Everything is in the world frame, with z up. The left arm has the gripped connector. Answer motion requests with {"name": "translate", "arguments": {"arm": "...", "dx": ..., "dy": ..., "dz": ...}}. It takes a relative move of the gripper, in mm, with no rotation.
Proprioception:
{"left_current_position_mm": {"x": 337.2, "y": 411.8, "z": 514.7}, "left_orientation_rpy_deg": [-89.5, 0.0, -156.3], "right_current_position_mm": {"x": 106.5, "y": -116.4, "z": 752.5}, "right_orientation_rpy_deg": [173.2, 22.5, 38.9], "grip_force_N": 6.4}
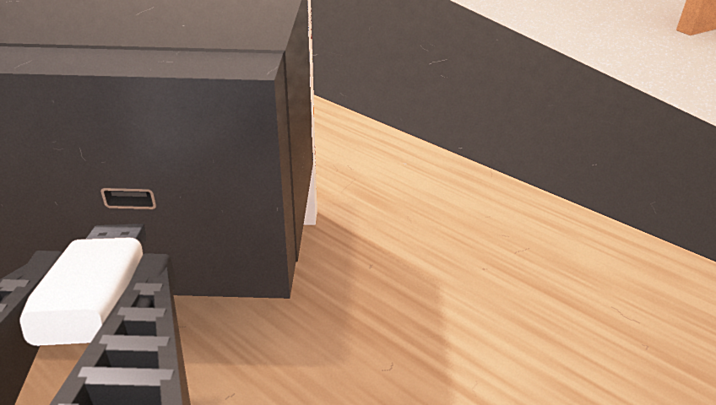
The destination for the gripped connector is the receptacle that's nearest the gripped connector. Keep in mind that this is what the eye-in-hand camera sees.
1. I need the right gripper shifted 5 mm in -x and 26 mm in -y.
{"name": "translate", "arguments": {"arm": "right", "dx": -5.0, "dy": -26.0, "dz": 0.0}}
